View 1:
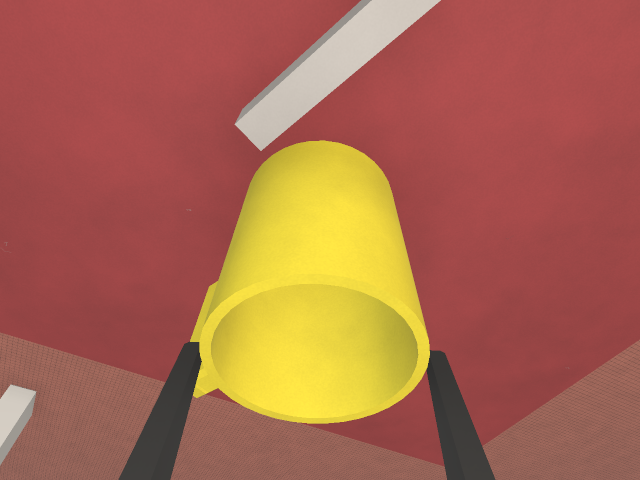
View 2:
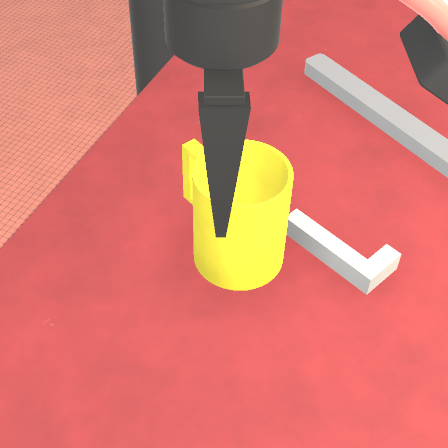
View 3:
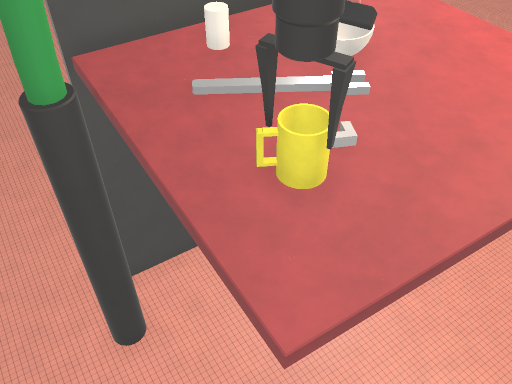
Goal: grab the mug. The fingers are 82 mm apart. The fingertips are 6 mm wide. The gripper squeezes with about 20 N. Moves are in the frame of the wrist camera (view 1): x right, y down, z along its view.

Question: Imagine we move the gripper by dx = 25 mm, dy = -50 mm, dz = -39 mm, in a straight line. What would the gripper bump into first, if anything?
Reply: The mug

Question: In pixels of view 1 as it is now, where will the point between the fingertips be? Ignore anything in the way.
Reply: (403, 206)

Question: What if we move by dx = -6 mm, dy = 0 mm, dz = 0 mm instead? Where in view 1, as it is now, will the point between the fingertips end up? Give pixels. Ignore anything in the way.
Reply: (297, 350)

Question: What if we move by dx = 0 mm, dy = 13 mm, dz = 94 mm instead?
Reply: (316, 330)
